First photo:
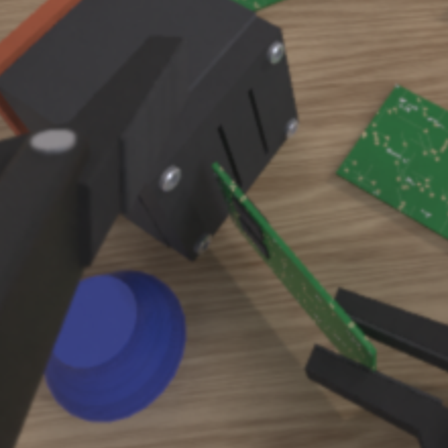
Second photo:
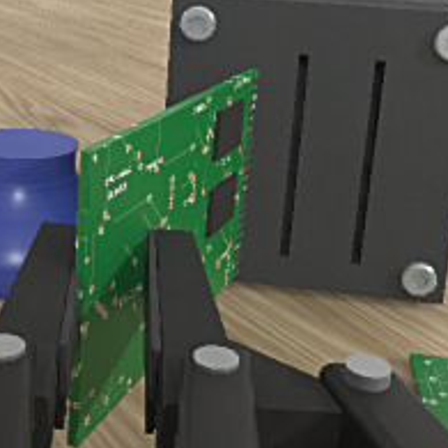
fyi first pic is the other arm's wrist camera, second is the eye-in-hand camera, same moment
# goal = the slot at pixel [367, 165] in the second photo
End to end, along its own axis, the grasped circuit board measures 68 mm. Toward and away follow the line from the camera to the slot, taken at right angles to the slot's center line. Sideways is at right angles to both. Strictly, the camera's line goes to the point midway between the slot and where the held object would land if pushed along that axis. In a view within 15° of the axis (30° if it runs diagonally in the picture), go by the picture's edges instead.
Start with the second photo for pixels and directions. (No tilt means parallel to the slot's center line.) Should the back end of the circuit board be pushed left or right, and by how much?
Right, 15°
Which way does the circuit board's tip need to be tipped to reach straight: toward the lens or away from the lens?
Toward the lens, by 2°.
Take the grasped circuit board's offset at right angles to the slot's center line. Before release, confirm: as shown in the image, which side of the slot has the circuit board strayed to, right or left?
Left
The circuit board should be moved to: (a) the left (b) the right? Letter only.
b
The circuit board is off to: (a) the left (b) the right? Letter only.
a
